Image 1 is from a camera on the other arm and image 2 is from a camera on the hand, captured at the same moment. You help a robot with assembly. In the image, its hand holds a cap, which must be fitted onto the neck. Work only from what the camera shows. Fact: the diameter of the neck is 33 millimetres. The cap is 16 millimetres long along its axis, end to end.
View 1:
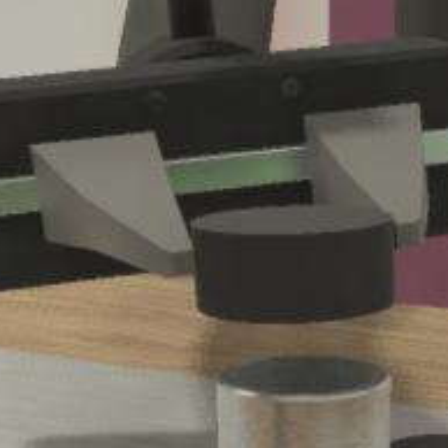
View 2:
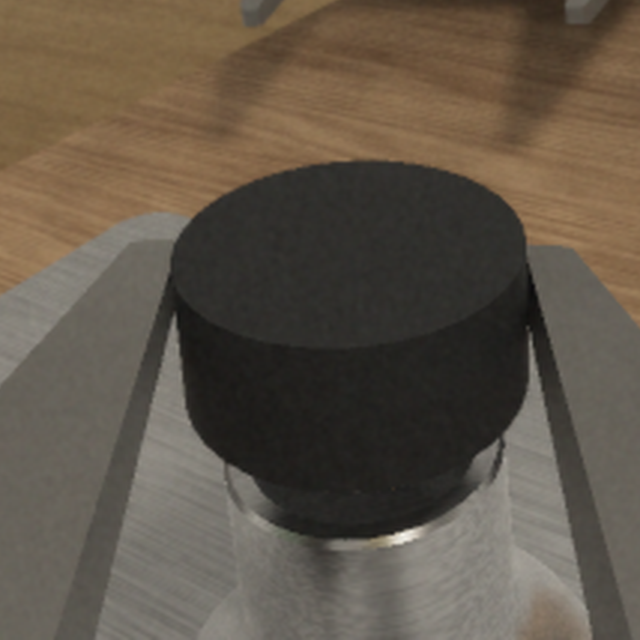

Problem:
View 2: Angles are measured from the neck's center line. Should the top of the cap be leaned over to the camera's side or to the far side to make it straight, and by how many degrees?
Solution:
To the far side, 2 degrees.

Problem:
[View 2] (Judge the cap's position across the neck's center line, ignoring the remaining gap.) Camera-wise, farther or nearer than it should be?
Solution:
Nearer

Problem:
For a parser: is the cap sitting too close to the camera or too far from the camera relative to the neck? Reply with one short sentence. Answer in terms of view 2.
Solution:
It is too close to the camera.

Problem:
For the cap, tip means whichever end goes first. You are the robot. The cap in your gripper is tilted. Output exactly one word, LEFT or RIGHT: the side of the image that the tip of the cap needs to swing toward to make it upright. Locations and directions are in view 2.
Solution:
RIGHT

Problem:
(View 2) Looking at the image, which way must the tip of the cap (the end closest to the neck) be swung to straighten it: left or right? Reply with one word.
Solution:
right
